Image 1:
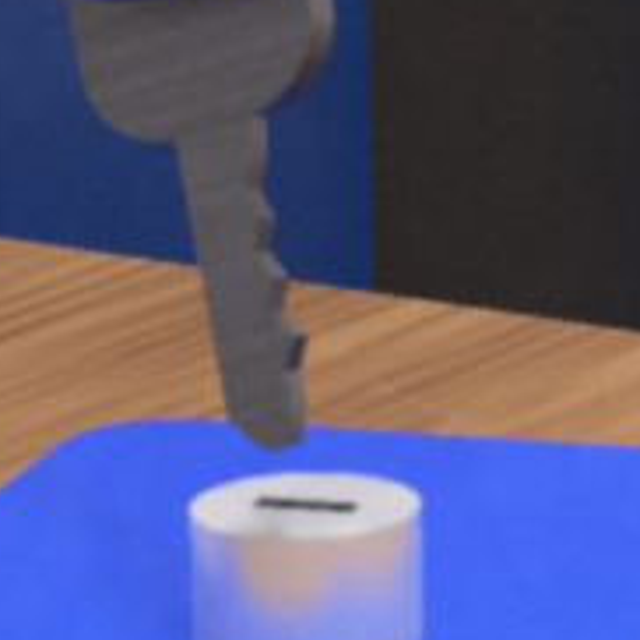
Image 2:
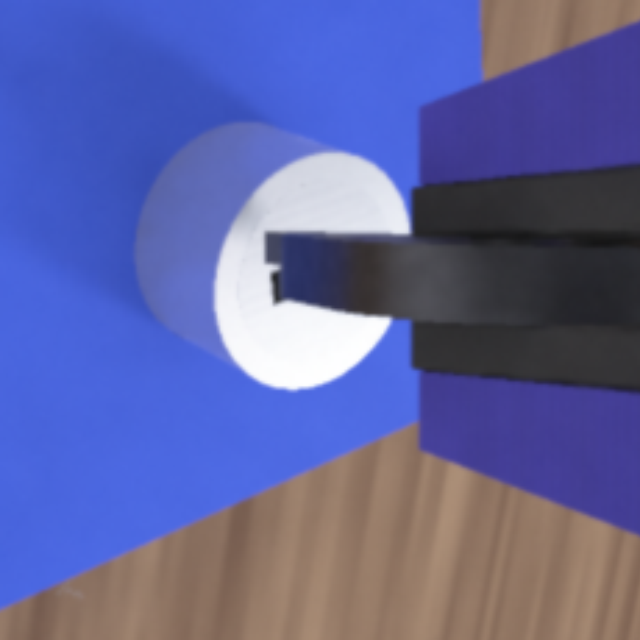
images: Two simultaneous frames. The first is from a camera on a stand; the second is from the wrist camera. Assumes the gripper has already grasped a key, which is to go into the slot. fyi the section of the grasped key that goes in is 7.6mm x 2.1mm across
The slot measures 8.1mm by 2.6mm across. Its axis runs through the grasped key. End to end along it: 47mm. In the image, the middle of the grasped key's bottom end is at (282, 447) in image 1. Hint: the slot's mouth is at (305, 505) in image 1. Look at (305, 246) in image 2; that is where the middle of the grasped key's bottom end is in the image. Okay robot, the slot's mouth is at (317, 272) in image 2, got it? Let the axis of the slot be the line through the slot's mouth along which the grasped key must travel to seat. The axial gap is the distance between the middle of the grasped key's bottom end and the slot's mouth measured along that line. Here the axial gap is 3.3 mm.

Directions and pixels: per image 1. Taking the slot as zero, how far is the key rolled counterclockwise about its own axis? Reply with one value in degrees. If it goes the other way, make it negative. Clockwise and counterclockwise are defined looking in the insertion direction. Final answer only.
-15

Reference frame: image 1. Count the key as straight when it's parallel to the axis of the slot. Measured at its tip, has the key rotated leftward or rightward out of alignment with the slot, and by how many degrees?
Rightward, 9°

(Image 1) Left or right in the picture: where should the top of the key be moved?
Right

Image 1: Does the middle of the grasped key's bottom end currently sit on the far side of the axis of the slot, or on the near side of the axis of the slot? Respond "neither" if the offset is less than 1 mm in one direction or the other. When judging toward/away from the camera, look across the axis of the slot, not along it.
far side

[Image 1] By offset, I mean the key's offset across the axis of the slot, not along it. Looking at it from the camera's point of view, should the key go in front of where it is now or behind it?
front

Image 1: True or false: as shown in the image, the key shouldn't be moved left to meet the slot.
True

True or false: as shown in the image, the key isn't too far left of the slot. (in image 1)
False

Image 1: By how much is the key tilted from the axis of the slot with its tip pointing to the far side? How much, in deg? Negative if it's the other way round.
-23

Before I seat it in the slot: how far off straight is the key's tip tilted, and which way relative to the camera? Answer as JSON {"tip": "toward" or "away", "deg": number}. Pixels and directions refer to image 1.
{"tip": "toward", "deg": 23}
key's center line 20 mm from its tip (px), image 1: (234, 191)
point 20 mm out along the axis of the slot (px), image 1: (299, 247)
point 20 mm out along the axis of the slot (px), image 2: (511, 359)
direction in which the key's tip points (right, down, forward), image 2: [-0.33, -0.05, 0.94]
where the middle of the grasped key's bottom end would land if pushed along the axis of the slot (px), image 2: (277, 234)
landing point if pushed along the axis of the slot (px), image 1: (283, 488)

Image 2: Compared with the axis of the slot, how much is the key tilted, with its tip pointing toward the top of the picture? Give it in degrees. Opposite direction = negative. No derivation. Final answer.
-5
